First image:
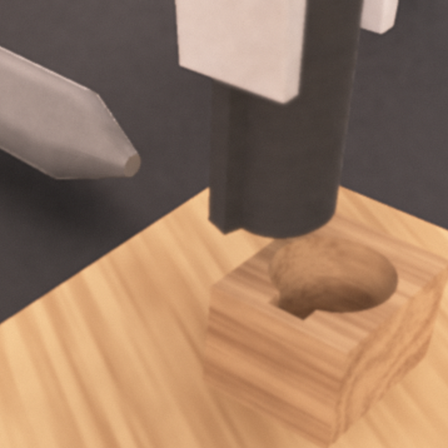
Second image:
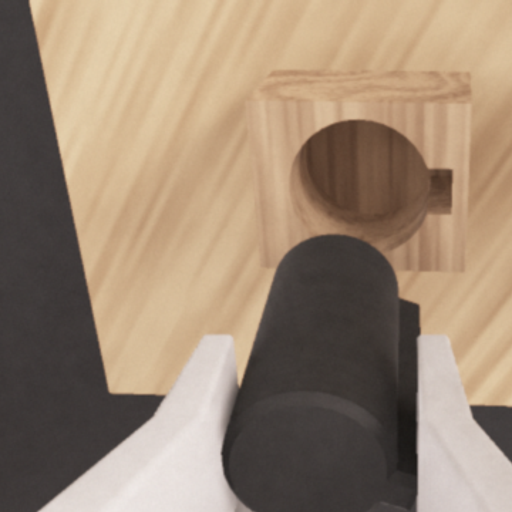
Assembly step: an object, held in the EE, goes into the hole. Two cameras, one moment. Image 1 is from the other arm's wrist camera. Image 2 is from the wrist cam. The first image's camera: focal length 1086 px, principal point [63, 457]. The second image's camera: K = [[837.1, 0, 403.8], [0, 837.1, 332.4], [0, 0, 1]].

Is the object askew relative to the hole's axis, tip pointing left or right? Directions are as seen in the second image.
Left

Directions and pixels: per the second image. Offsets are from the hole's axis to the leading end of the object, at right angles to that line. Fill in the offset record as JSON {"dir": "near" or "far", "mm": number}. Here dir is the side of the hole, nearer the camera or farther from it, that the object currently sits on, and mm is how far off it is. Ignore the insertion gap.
{"dir": "far", "mm": 16}

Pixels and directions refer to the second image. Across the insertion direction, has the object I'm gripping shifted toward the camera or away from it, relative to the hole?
It has shifted away from the camera.

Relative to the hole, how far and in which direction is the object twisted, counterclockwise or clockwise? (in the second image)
It's twisted 20° clockwise.

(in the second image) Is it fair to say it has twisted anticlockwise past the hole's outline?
No
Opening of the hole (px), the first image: [332, 273]
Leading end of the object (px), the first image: [278, 209]
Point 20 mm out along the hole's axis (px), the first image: [350, 179]
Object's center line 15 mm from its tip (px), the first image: [284, 139]
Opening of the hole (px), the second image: [360, 190]
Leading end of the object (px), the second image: [336, 289]
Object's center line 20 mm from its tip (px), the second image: [326, 349]
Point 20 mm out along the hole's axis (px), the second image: [346, 236]
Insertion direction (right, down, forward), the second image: [0.06, -0.49, 0.87]
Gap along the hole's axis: 5 mm
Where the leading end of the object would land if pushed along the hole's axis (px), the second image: [340, 275]
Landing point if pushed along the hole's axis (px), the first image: [275, 233]
